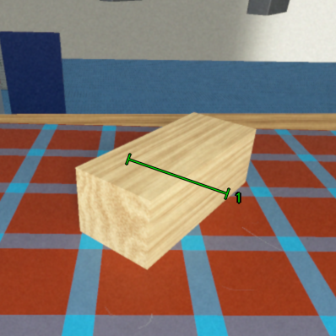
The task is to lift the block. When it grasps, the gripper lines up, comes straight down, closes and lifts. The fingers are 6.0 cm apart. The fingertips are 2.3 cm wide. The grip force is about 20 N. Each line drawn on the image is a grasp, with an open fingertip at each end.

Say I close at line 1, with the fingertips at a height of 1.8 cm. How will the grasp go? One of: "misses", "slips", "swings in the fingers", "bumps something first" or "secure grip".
secure grip
